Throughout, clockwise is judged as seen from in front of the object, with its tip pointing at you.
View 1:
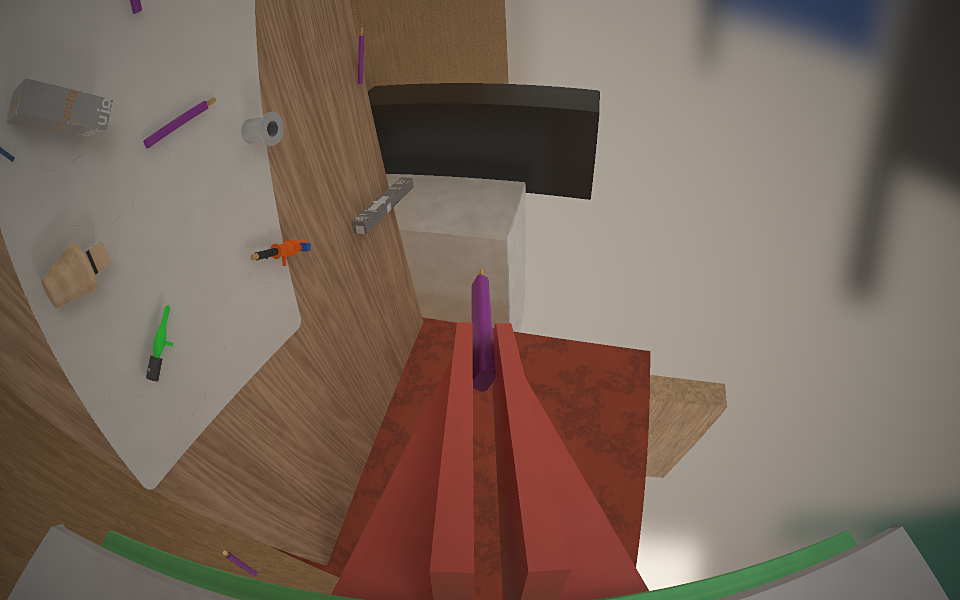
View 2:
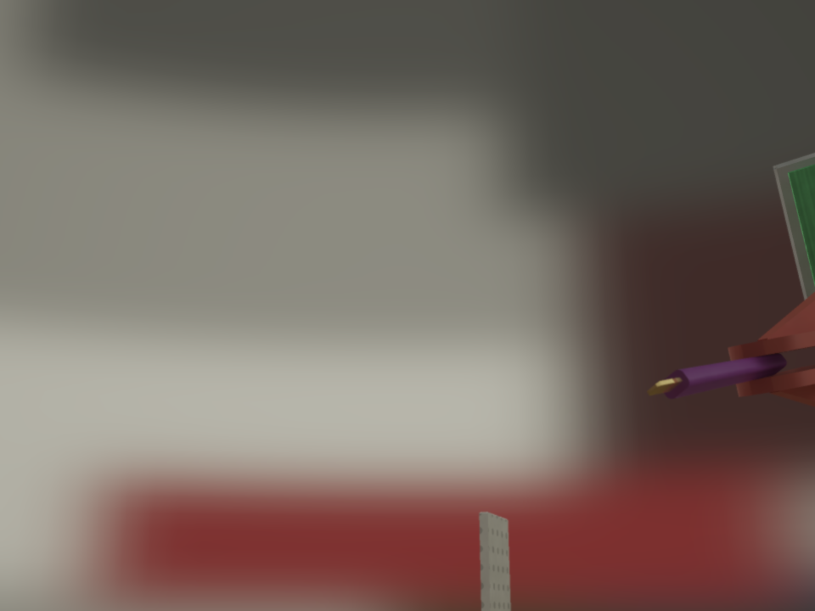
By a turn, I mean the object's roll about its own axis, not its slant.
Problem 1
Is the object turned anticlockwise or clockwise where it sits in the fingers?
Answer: anticlockwise
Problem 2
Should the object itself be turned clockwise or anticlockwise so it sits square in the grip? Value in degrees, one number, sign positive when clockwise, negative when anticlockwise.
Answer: +27
